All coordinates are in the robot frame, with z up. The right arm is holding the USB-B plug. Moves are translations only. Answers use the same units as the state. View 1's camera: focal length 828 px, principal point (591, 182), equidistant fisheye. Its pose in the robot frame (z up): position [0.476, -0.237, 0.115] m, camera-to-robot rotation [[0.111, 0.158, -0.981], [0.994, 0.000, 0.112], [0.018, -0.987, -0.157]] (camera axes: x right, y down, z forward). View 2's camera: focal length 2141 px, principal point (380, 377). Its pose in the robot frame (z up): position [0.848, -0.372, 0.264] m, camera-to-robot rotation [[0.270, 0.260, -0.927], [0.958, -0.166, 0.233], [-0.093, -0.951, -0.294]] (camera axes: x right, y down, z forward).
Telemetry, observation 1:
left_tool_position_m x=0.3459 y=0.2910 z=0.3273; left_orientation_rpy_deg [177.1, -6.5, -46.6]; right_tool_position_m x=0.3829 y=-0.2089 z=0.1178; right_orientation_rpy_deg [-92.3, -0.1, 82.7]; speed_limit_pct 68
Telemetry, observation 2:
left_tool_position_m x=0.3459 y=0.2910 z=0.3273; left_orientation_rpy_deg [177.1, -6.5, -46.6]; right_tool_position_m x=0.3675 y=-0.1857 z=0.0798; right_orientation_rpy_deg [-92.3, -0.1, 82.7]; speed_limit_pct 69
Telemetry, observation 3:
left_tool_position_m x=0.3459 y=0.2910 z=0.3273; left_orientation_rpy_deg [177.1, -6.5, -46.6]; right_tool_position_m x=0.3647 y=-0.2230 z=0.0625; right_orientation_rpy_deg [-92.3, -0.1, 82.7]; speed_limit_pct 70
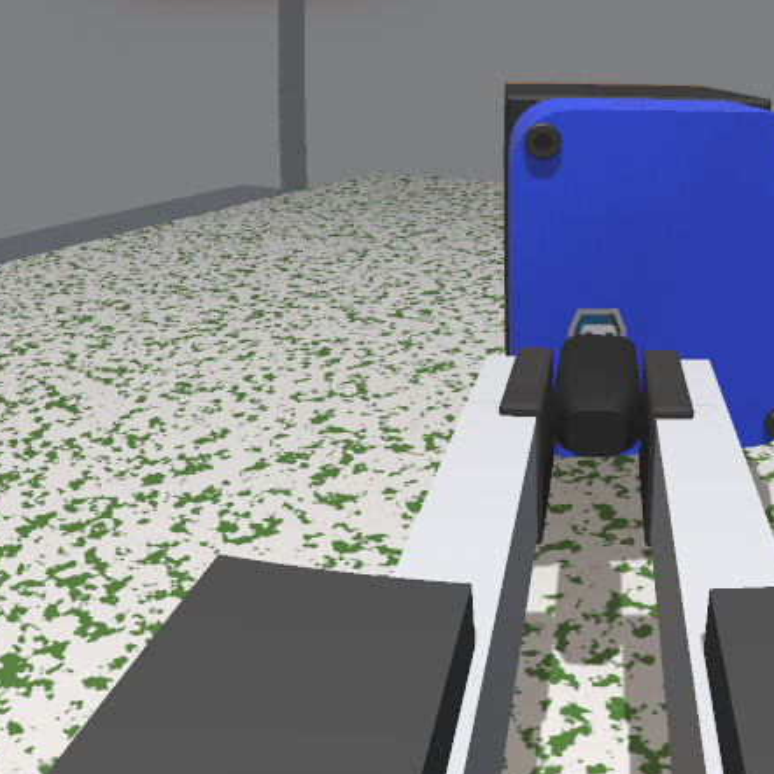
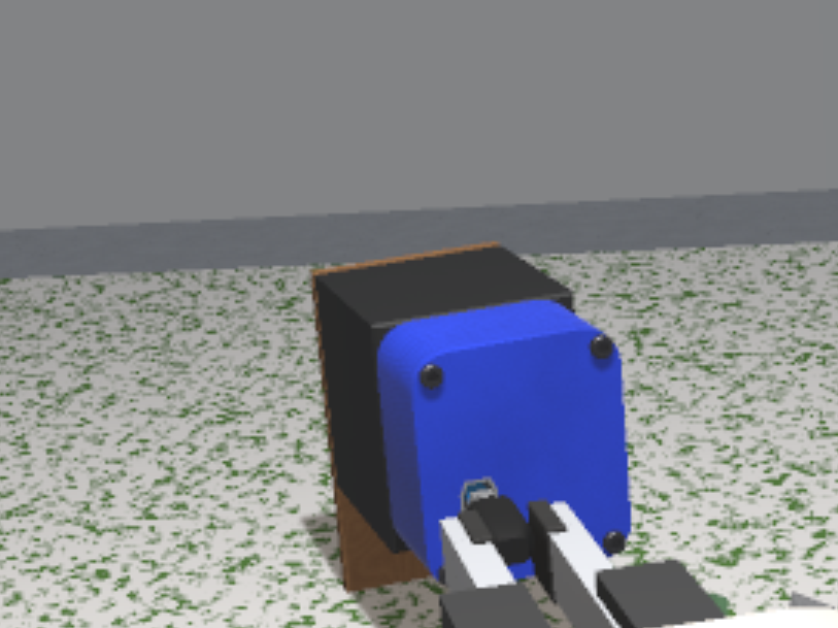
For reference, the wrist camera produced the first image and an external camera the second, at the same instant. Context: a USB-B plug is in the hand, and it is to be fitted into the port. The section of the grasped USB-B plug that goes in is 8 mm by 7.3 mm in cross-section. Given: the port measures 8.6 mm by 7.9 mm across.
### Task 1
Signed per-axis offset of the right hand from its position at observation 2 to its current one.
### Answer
x=-0.0028 y=-0.0373 z=-0.0173
